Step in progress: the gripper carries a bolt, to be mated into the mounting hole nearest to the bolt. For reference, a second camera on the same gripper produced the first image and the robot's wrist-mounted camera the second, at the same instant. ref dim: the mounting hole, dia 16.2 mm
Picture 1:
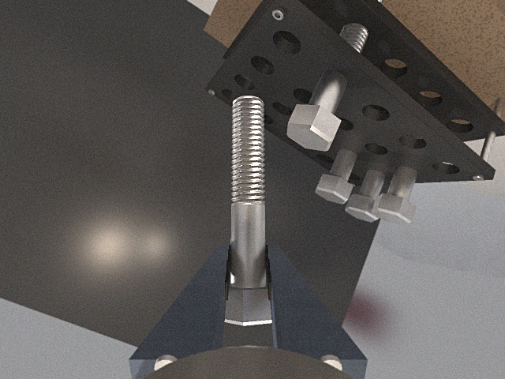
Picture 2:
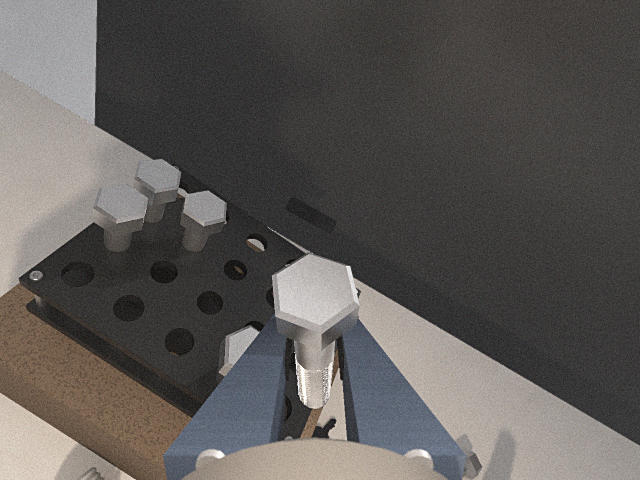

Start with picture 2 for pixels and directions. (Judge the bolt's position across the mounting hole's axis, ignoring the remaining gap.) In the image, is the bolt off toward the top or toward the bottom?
Bottom
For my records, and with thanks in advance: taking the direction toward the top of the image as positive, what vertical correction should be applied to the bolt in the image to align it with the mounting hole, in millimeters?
+2.3 mm
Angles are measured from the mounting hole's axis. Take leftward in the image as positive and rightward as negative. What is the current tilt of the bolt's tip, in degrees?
-25°
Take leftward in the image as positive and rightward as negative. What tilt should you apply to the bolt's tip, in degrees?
25°
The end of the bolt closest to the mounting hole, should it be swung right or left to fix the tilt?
It should be swung left.
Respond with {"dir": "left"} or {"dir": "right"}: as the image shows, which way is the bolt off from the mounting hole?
{"dir": "right"}
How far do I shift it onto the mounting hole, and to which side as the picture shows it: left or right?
3.5 mm to the left
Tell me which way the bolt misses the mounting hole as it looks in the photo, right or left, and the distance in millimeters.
Right, 3.5 millimeters
